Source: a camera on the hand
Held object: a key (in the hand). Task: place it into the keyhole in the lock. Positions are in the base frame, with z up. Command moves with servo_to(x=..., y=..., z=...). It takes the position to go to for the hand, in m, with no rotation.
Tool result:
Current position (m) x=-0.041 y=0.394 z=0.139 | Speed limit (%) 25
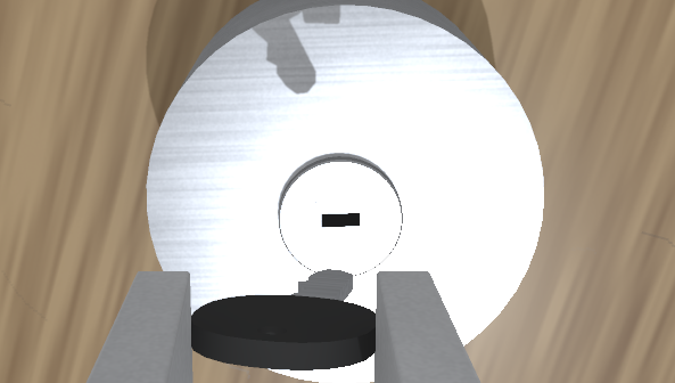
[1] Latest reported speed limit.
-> 25%
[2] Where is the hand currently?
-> x=-0.041 y=0.394 z=0.139
